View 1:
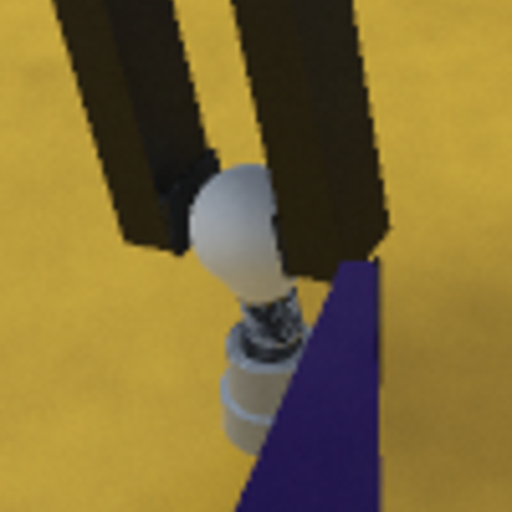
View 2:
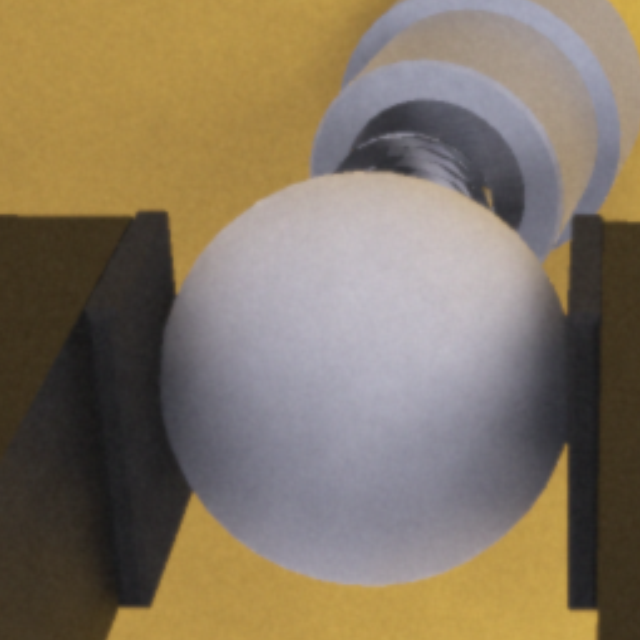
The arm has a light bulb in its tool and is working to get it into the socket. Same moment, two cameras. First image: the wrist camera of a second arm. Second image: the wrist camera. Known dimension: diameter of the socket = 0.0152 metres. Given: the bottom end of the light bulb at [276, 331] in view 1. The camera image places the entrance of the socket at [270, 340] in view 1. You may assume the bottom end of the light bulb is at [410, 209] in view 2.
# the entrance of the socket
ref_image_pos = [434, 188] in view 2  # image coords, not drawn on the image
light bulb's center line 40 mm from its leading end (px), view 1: [243, 192]
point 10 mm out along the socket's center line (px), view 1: [269, 310]
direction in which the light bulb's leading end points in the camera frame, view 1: [0.15, 0.85, 0.51]
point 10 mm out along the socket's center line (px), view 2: [401, 234]
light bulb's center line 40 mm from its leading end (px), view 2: [355, 443]
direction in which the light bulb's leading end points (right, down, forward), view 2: [-0.02, -0.47, 0.88]
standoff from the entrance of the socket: 3.0 mm
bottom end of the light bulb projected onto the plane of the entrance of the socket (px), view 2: [419, 196]
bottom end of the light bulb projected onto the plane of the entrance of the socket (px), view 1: [276, 340]
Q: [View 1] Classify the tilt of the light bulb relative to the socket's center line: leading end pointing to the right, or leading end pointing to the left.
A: right
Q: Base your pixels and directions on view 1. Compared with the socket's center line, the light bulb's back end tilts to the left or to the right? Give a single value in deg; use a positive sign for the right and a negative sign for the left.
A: -9
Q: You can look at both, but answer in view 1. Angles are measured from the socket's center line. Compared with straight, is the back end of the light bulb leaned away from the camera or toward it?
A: Away from the camera
